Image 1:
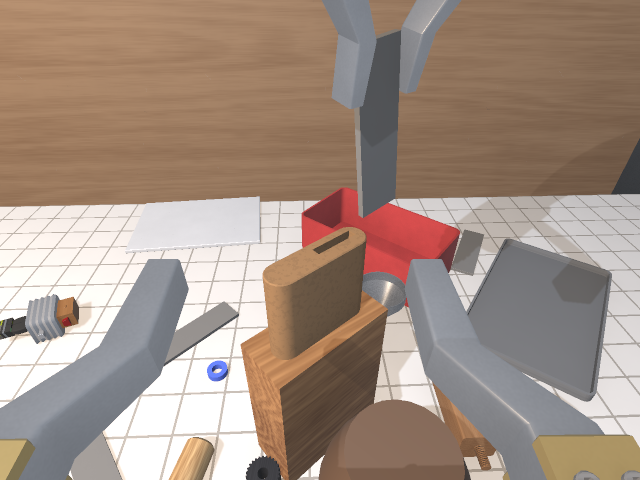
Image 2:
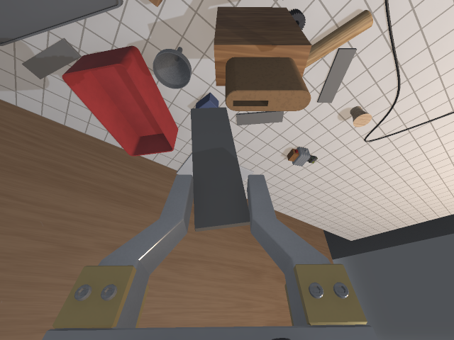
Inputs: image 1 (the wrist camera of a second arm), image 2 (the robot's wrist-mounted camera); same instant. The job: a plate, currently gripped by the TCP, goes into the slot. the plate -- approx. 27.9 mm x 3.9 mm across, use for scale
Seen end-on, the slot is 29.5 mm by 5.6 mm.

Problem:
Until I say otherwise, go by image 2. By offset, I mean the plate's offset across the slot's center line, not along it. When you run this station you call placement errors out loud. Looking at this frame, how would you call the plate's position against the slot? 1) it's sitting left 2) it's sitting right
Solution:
1
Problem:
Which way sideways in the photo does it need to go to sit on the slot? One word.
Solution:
right
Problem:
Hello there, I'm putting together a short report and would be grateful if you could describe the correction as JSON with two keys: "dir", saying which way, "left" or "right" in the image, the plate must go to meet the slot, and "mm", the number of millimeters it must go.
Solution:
{"dir": "right", "mm": 34.3}
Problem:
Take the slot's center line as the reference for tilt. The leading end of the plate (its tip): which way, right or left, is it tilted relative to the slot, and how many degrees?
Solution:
Left, 8°
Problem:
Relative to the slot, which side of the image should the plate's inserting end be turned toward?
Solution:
Right
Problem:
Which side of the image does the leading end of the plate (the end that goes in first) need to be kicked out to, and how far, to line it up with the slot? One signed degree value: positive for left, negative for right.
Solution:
-8°
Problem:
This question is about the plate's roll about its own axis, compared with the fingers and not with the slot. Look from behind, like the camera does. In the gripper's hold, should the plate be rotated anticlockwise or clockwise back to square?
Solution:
It should be rotated anticlockwise by 3 degrees.
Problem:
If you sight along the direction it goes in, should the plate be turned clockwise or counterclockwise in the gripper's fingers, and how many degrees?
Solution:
Counterclockwise, 3 degrees
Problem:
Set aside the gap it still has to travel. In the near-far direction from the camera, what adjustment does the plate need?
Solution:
Move it farther from the camera.
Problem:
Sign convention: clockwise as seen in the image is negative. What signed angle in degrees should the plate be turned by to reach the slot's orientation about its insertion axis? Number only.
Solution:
3
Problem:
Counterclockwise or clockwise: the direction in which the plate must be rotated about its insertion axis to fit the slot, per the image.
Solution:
counterclockwise
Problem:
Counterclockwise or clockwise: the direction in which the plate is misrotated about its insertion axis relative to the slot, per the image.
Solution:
clockwise
